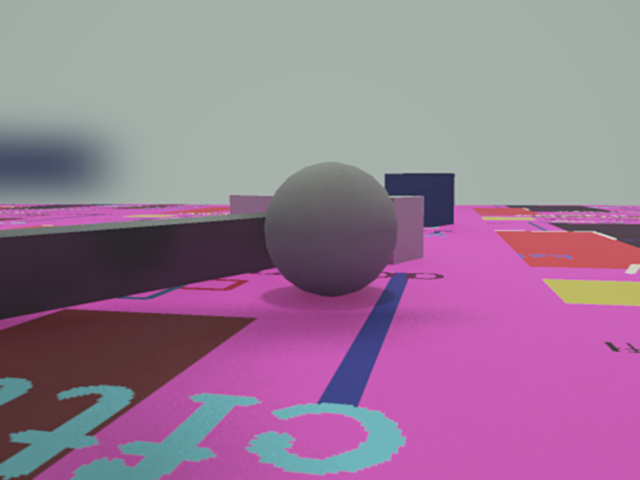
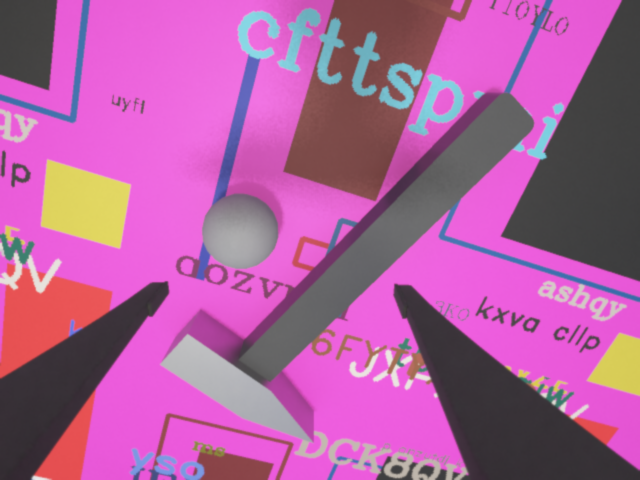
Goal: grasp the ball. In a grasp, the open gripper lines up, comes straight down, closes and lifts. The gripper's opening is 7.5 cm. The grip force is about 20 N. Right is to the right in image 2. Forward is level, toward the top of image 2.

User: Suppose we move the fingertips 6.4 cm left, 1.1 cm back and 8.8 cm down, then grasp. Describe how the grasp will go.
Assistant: A finger hits the ball on the way in.
